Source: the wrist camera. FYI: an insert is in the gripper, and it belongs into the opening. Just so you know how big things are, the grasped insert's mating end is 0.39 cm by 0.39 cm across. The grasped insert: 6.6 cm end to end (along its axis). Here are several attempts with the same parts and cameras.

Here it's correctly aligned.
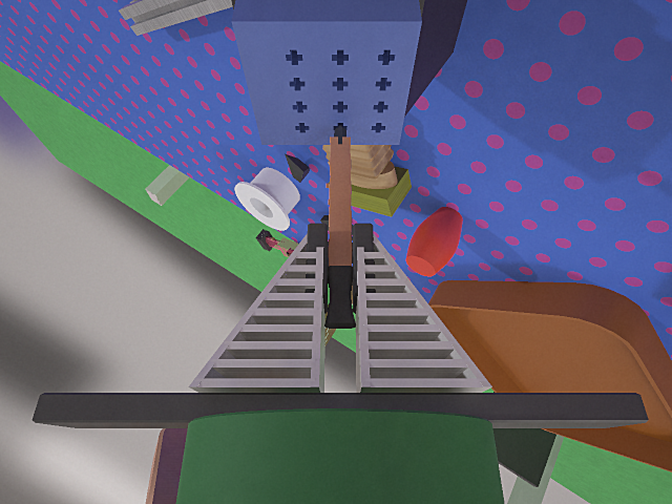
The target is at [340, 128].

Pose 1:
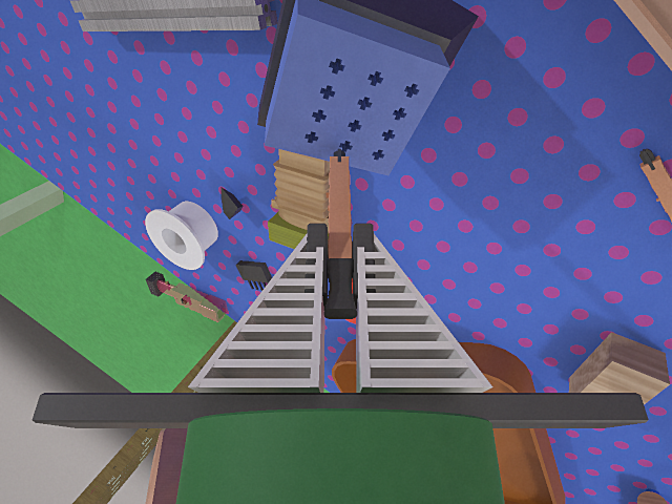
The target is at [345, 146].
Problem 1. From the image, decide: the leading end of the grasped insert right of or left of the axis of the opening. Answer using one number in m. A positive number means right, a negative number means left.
-0.0024

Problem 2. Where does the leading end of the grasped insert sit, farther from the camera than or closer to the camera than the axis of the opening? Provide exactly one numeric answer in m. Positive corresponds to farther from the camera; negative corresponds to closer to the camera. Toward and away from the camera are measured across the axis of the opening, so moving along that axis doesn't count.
0.0003

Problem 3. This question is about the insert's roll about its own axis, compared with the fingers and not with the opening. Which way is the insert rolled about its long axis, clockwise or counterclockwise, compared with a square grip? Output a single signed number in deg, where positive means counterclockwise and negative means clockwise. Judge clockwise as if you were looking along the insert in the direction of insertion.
0.5

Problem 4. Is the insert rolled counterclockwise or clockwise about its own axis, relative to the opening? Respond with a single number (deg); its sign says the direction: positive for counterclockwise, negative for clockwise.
20.3

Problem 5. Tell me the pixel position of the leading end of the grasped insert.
[339, 151]

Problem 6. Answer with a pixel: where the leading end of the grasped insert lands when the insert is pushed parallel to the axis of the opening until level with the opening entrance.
[339, 148]

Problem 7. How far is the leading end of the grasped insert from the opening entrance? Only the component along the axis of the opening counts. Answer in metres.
0.0019 m

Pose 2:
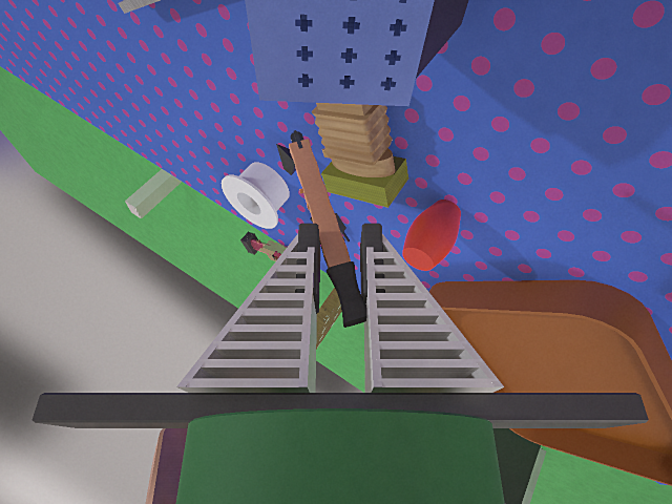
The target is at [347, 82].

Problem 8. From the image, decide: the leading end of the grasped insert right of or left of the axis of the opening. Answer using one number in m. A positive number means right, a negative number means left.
-0.0154

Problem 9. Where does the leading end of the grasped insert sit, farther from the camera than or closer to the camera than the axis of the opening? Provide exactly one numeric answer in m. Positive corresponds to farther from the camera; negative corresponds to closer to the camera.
0.0158

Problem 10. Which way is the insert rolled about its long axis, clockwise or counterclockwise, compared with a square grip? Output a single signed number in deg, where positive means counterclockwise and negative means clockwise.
1.7

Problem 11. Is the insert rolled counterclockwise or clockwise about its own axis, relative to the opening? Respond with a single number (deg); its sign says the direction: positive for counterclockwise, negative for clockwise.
5.0

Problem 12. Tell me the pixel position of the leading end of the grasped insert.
[295, 133]

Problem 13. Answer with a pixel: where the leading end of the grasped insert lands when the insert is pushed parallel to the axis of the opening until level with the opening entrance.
[296, 121]

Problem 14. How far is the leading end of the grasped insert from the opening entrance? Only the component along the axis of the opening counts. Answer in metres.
0.0052 m

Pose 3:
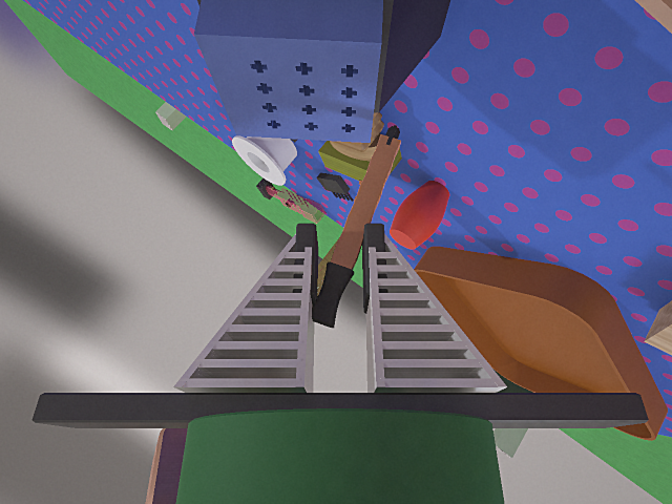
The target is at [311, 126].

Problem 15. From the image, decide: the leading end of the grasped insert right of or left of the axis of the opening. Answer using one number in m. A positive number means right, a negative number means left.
0.0270

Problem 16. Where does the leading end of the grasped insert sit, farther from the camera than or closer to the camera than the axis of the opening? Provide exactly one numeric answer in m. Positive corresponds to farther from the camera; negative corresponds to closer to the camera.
-0.0058

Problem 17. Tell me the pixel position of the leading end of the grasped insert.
[395, 127]

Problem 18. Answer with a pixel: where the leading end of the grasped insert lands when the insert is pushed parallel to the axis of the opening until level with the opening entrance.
[395, 120]

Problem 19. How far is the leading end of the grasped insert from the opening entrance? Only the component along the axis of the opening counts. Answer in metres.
0.0028 m

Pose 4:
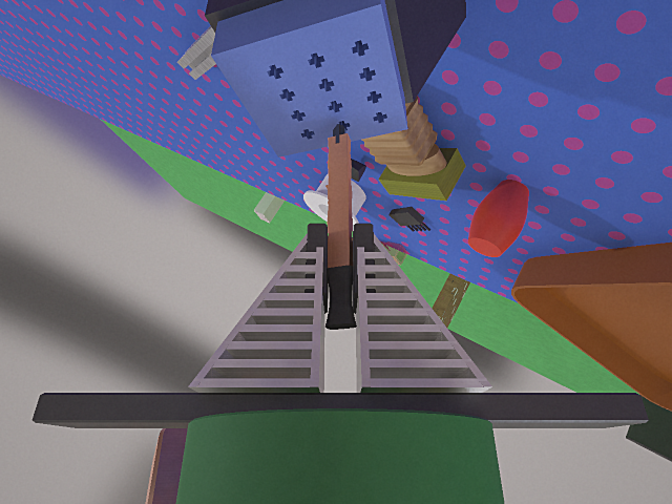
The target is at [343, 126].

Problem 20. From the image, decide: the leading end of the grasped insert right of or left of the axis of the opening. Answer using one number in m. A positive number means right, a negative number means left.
-0.0012

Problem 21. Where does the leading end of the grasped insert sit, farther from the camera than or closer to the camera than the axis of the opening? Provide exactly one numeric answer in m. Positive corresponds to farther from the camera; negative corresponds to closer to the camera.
-0.0019

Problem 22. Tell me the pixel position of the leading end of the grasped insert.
[339, 126]

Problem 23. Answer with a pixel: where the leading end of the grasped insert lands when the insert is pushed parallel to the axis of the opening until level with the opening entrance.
[339, 121]

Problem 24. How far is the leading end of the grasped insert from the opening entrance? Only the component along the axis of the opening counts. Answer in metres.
0.0020 m

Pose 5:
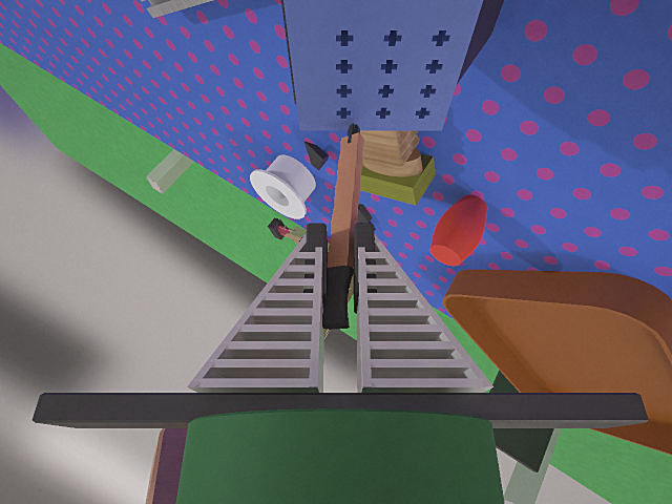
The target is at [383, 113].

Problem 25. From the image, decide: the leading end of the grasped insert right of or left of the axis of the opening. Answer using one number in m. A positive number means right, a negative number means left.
-0.0093

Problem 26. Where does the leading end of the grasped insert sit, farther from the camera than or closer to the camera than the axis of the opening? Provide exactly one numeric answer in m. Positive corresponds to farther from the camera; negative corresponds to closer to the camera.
0.0032

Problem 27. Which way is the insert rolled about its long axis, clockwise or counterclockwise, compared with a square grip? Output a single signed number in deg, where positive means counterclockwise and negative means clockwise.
29.0

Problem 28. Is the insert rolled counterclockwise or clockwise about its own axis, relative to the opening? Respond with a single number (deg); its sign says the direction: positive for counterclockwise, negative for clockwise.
29.0

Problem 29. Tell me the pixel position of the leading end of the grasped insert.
[354, 125]

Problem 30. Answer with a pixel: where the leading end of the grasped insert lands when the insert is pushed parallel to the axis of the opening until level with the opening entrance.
[354, 122]

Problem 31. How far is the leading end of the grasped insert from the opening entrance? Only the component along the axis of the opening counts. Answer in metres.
0.0014 m

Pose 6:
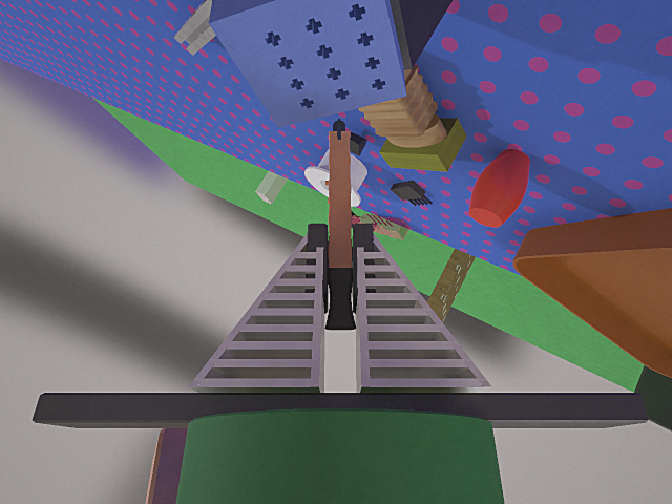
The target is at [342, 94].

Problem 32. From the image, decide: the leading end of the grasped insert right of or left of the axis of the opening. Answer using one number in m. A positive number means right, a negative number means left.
-0.0011

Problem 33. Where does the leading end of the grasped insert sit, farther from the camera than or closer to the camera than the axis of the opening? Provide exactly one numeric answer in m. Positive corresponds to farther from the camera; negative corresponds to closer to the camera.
-0.0004

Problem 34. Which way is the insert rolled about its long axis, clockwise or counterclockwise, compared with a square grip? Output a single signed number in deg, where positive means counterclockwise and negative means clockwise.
0.0

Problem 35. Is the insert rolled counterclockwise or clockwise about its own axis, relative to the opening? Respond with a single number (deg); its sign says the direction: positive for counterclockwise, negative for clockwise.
-18.0

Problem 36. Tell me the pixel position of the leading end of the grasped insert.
[339, 121]

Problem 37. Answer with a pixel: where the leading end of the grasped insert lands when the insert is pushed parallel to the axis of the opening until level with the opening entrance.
[338, 93]

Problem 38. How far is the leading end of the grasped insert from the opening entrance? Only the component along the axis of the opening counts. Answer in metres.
0.0118 m

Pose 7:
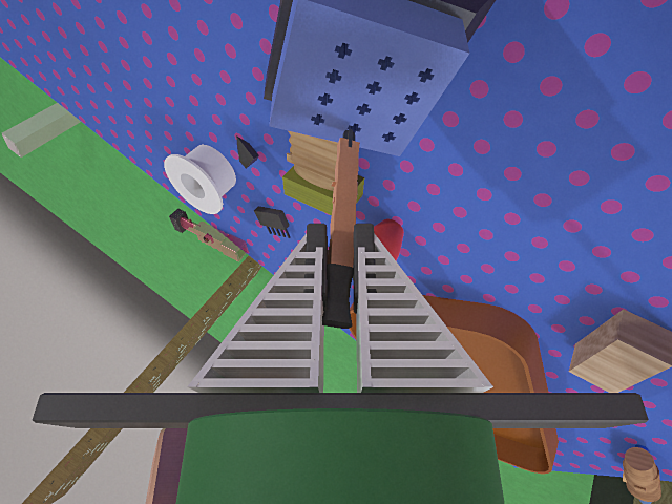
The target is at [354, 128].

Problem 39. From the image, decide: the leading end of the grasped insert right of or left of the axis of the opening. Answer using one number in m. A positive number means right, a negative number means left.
-0.0017

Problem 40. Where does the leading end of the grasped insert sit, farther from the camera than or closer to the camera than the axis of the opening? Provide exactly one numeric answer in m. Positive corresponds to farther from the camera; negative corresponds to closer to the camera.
-0.0001

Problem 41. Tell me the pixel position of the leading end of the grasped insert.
[349, 131]

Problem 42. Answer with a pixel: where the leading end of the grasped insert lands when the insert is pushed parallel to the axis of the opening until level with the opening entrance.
[349, 128]

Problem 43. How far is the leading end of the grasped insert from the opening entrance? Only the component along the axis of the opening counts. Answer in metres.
0.0013 m
